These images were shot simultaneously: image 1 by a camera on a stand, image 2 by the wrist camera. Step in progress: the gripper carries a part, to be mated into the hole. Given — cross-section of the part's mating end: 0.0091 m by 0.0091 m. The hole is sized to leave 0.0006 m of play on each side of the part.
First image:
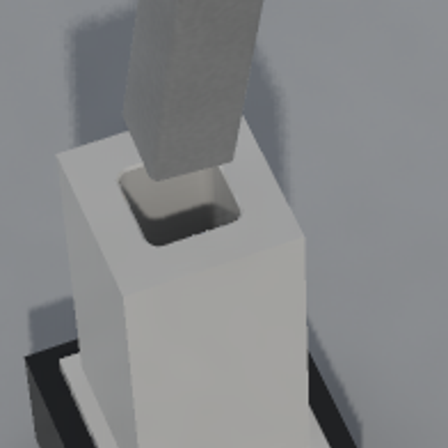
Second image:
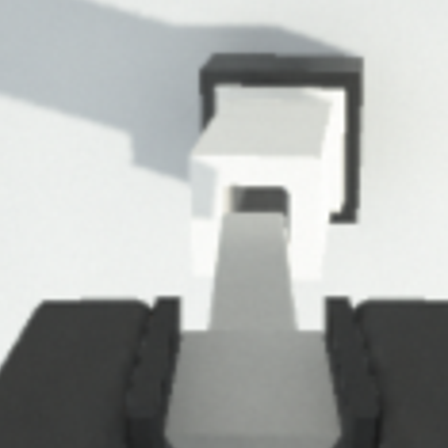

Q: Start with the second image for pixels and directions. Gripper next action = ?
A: Swing the part's back end 5° left and 8° to the far side, pivoting on its tip. Shift the part 0.8 mm left. Then slide it straight in.
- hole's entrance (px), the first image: (179, 195)
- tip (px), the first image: (177, 137)
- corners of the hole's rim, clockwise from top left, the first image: (114, 173), (208, 143), (244, 216), (150, 247)
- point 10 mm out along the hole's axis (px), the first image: (174, 133)
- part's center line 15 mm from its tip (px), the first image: (192, 48)
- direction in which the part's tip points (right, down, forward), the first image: [-0.15, 0.47, 0.87]
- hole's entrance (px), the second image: (255, 217)
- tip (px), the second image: (252, 242)
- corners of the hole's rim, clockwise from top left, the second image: (221, 185), (289, 187), (288, 250), (222, 247)
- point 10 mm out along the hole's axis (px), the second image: (246, 241)
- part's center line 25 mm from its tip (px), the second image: (252, 296)
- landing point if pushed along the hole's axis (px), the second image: (260, 218)
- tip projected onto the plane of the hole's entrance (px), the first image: (182, 201)
